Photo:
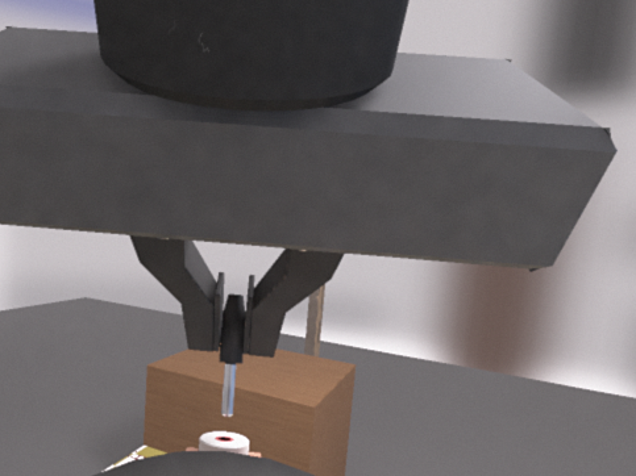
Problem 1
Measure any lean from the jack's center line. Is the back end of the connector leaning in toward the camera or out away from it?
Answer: away
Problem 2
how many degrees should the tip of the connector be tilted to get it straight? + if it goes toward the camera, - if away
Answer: -5°
